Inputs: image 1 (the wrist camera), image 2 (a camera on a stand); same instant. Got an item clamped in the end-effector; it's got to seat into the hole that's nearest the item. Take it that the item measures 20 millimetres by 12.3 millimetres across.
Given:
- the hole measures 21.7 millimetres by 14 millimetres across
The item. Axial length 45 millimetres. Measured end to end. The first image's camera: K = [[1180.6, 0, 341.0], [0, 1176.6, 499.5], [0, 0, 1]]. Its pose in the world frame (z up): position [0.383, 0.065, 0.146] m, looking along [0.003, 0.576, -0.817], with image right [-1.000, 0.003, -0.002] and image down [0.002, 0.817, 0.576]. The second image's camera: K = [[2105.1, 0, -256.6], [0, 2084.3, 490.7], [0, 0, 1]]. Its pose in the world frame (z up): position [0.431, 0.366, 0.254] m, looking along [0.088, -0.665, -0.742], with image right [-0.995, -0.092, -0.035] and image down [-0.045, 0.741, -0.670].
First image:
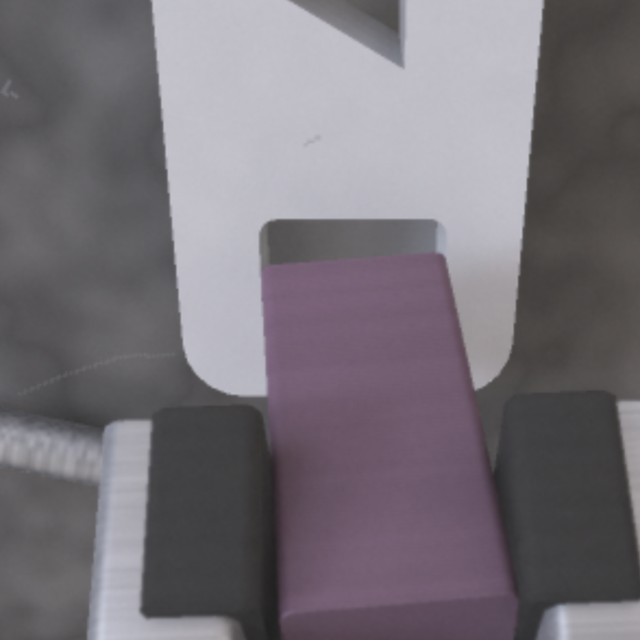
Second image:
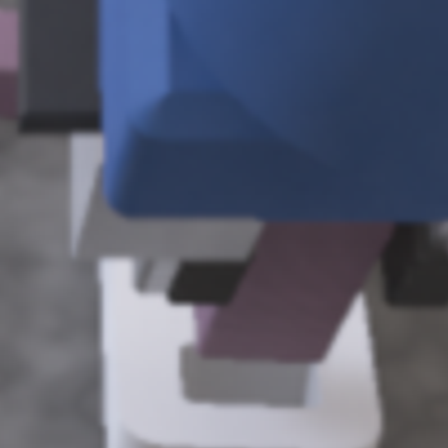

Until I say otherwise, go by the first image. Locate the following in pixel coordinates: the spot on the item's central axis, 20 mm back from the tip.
(372, 432)
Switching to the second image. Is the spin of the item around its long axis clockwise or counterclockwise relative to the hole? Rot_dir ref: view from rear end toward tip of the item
Counterclockwise
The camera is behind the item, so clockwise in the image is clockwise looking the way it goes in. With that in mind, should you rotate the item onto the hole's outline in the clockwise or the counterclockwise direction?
Rotate it in the clockwise direction.
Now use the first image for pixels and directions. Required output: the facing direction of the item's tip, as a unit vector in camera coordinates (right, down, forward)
[-0.08, -0.76, 0.65]
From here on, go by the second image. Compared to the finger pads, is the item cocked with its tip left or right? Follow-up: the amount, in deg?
4° left
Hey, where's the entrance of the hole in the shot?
(249, 375)
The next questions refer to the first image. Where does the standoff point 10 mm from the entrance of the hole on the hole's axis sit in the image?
(353, 313)
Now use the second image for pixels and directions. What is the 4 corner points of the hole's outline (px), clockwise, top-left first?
(177, 342), (315, 347), (323, 409), (181, 403)
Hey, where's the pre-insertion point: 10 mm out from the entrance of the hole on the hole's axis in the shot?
(258, 329)
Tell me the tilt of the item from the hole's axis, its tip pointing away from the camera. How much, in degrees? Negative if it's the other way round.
13
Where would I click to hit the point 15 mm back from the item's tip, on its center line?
(282, 275)
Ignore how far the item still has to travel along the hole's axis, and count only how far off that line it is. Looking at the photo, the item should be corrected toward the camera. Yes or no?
Yes
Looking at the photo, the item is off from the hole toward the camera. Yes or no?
No
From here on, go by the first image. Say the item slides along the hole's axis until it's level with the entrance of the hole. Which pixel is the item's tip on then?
(354, 267)
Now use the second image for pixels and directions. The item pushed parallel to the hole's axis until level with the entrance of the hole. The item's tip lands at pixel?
(249, 370)
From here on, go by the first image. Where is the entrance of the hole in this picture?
(353, 275)
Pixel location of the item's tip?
(354, 302)
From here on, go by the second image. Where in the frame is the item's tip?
(258, 328)
